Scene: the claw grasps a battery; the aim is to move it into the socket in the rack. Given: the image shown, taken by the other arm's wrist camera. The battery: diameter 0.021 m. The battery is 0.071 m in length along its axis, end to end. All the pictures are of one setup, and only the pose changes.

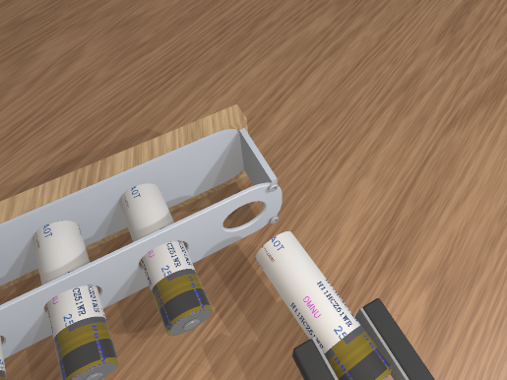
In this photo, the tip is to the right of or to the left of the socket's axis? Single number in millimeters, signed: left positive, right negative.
-5.3
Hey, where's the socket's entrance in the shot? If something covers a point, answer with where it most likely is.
[244, 216]
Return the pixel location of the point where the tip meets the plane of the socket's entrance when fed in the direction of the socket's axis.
[254, 212]

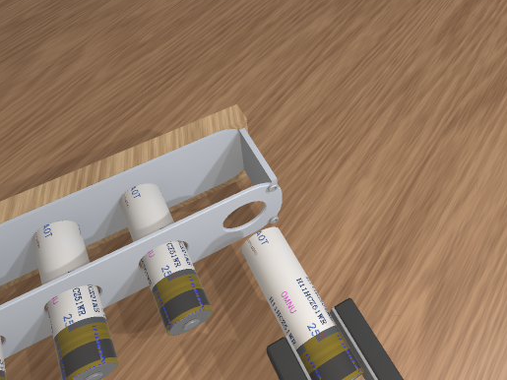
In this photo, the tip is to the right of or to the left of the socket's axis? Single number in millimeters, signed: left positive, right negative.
-1.1
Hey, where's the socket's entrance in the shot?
[244, 216]
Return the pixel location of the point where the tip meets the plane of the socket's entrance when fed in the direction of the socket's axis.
[247, 216]

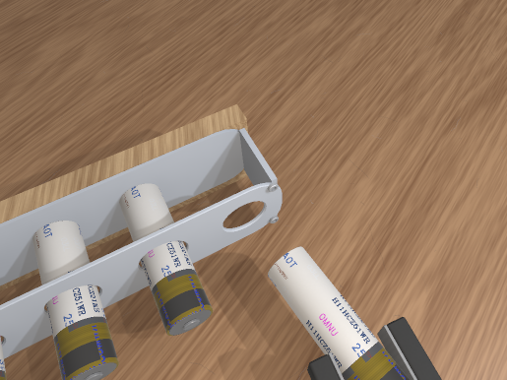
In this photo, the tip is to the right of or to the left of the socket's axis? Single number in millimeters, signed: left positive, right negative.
-6.4
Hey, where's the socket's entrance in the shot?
[244, 216]
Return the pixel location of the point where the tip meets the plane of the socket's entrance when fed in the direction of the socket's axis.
[257, 212]

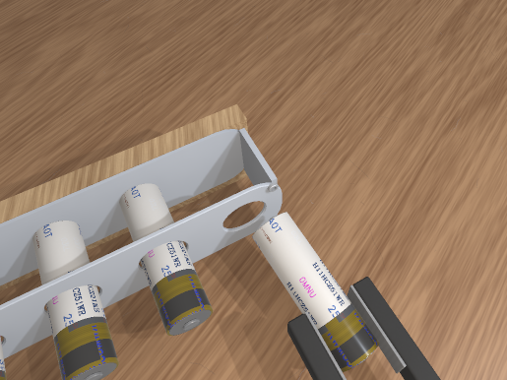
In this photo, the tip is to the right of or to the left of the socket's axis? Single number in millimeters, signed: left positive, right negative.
-8.7
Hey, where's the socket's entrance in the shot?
[244, 216]
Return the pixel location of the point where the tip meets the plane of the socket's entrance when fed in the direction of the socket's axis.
[260, 209]

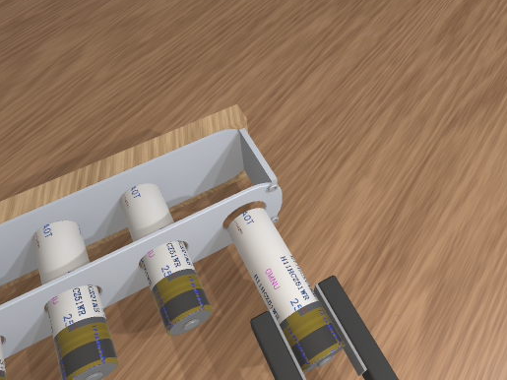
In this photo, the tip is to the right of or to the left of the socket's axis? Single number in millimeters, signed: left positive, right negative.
0.2
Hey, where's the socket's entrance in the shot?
[244, 216]
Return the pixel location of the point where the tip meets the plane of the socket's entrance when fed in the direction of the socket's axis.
[244, 217]

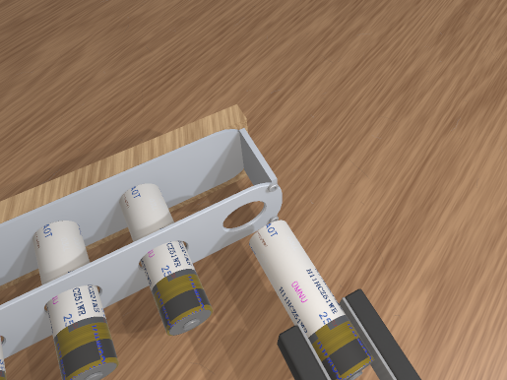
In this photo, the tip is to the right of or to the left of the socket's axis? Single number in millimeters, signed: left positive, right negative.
-5.8
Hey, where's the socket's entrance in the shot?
[244, 216]
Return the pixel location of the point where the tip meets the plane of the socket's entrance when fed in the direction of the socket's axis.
[255, 213]

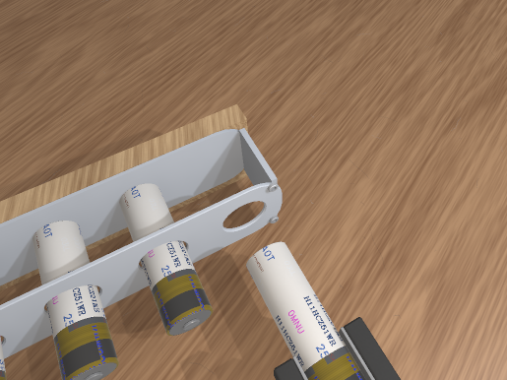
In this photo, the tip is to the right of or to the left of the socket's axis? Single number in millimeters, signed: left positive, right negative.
0.0
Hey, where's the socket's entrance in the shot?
[244, 216]
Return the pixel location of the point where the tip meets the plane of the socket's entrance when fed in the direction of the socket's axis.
[244, 216]

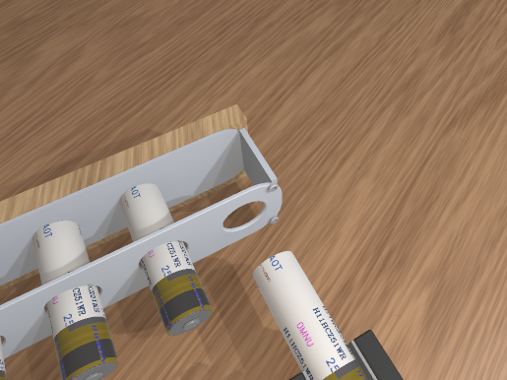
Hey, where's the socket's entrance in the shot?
[244, 216]
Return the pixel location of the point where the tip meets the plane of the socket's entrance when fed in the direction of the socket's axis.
[244, 214]
